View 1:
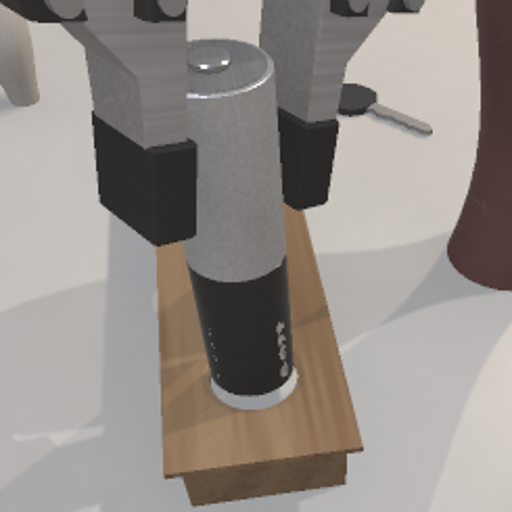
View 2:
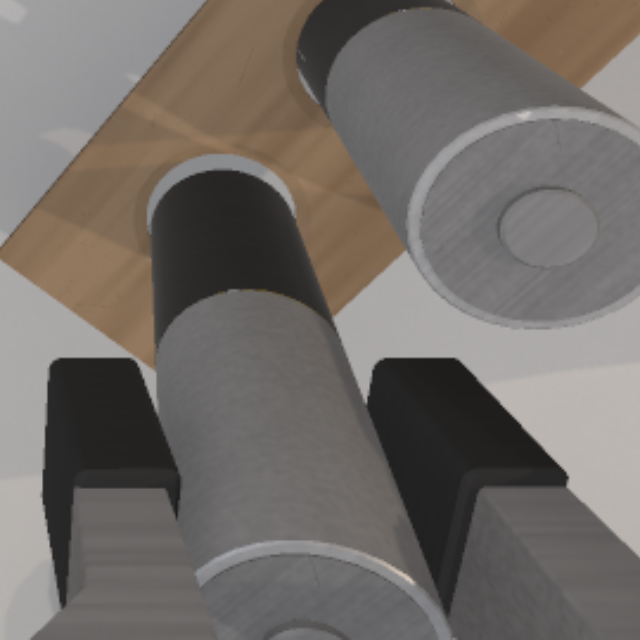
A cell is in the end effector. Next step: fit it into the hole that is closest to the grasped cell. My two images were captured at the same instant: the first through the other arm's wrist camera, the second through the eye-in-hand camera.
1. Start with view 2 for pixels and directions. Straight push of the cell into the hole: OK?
Yes. It's lined up and straight, so push it straight in.
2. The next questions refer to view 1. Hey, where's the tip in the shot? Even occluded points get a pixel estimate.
(252, 366)
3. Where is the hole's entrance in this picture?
(253, 374)
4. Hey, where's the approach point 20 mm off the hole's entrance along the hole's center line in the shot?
(245, 313)
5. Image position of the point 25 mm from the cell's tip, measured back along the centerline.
(241, 285)
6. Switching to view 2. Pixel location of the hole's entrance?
(220, 222)
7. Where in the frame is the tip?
(221, 232)
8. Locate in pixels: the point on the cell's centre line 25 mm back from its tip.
(240, 325)
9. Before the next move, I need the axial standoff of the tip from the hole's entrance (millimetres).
3.1
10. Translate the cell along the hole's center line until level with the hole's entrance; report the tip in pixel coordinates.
(219, 223)
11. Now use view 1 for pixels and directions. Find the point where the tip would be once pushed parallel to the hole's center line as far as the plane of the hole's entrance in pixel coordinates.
(253, 374)
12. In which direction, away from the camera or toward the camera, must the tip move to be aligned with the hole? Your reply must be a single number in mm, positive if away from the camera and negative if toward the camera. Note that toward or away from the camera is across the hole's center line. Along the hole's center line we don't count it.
0.2
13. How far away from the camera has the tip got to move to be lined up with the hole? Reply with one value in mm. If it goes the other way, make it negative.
0.2
